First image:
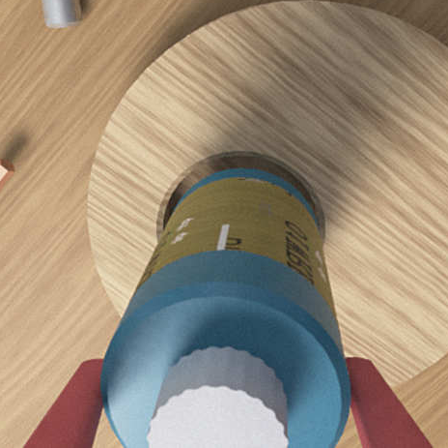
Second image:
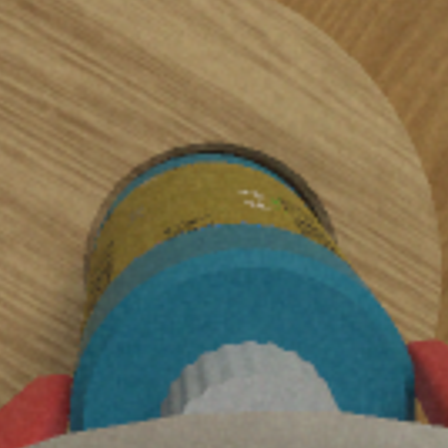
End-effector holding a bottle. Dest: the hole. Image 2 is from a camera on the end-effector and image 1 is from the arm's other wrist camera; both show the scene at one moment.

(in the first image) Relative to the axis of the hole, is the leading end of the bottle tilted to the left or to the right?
right
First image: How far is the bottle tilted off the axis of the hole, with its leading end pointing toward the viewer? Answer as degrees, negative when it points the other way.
-1
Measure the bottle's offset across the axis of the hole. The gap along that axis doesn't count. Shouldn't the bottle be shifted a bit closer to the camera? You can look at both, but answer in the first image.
Yes
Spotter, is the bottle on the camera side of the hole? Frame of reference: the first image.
No
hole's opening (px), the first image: (240, 233)
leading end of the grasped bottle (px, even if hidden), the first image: (243, 239)
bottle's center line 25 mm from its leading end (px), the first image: (239, 271)
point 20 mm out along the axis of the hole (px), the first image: (239, 259)
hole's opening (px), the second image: (212, 270)
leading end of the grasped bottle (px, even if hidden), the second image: (206, 265)
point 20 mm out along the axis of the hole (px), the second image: (214, 295)
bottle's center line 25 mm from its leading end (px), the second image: (215, 299)
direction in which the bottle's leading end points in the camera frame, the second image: [0.02, -0.28, 0.96]
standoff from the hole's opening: 1 mm
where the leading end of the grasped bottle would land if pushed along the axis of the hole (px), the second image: (206, 264)
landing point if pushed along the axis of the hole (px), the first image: (243, 237)
